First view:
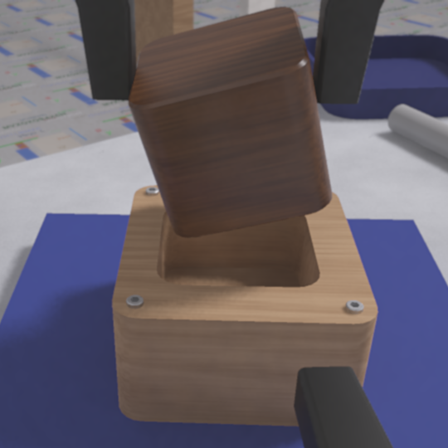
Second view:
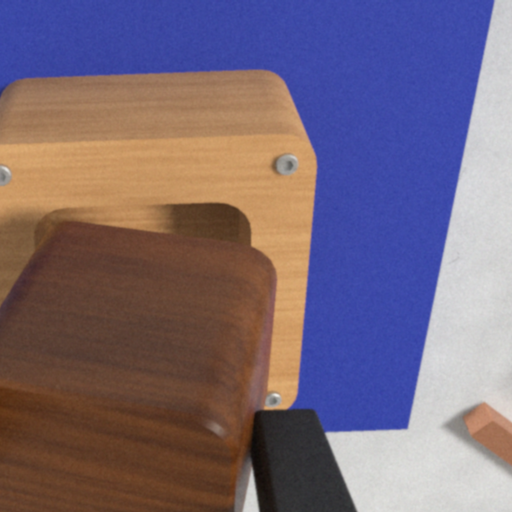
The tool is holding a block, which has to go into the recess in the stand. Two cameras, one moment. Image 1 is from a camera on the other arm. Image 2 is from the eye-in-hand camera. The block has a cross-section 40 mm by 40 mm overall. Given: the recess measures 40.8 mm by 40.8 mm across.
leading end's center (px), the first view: (248, 183)
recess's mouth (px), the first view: (236, 242)
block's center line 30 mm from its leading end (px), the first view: (221, 78)
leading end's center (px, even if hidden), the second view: (160, 319)
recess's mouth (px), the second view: (146, 295)
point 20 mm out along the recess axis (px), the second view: (145, 362)
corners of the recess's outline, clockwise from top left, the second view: (29, 209), (252, 200), (246, 370), (54, 377)
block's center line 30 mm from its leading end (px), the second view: (109, 454)
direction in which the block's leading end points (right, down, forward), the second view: [0.25, -0.63, 0.74]
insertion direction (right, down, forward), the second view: [-0.02, -0.56, 0.83]
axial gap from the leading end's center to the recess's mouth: 15 mm
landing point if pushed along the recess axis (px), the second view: (159, 272)
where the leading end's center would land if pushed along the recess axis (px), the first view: (245, 232)

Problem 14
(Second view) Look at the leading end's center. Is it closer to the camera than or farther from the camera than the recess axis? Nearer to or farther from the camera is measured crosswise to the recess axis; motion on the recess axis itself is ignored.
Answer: closer

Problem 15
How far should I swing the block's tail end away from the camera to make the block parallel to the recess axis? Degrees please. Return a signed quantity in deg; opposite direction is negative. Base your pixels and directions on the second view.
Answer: -6

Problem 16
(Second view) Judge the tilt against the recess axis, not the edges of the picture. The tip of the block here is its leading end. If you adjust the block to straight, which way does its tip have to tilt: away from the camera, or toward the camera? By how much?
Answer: Away from the camera, 6 degrees

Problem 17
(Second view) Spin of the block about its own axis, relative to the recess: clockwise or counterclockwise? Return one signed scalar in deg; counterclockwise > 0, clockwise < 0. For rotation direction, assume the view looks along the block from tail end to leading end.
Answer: -1

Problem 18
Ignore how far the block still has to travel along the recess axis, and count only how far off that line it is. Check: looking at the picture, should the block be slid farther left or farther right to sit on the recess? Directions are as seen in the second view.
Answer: Farther left

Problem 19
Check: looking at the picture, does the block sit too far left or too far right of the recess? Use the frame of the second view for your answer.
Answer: Too far right

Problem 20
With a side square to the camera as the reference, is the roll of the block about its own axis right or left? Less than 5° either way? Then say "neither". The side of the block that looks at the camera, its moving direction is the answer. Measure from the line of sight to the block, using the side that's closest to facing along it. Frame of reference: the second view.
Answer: left

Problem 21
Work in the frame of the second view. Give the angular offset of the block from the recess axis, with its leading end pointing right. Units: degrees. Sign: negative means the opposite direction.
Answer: 16

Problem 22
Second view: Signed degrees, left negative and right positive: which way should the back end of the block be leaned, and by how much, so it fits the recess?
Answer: +16°

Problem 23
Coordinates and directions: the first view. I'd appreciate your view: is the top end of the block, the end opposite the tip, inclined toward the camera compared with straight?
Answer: Yes

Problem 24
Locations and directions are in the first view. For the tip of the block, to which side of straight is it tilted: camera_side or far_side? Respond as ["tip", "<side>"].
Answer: ["tip", "far_side"]
